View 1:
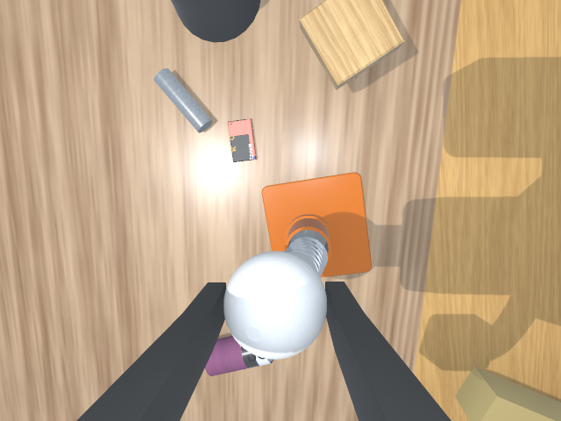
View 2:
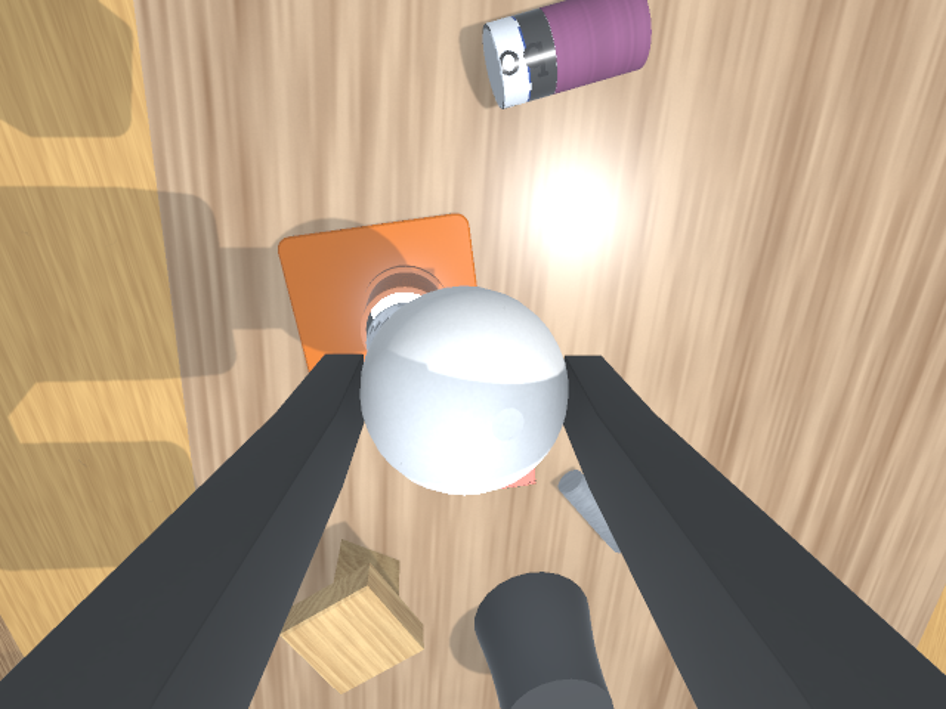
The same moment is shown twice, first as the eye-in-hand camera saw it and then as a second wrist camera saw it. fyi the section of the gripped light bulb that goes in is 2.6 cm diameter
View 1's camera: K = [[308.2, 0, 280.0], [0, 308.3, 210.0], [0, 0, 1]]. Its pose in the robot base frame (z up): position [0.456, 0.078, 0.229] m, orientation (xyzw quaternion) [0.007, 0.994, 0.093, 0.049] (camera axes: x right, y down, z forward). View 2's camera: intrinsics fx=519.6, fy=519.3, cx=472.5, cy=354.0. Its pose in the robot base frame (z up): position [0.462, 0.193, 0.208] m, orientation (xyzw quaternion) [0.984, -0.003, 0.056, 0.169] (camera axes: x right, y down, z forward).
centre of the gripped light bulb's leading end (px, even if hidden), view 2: [404, 340]
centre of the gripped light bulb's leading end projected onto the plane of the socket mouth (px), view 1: [308, 249]
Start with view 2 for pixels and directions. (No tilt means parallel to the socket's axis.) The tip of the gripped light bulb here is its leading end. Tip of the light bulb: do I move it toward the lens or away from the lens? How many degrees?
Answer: Toward the lens, 6°
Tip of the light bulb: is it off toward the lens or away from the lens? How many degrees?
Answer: Away from the lens, 6°
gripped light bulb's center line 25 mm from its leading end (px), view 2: [426, 358]
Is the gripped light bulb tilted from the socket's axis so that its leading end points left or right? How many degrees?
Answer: 15 degrees left
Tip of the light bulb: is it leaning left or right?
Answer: Left.
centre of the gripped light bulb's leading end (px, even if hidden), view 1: [308, 255]
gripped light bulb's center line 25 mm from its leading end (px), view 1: [295, 273]
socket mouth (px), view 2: [405, 330]
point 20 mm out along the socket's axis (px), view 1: [307, 259]
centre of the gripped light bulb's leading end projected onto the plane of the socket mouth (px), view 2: [404, 330]
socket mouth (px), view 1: [307, 249]
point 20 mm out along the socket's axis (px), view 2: [404, 348]
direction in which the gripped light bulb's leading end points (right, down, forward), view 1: [0.35, -0.26, 0.90]
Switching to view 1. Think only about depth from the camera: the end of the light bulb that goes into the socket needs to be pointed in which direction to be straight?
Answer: Away from the camera
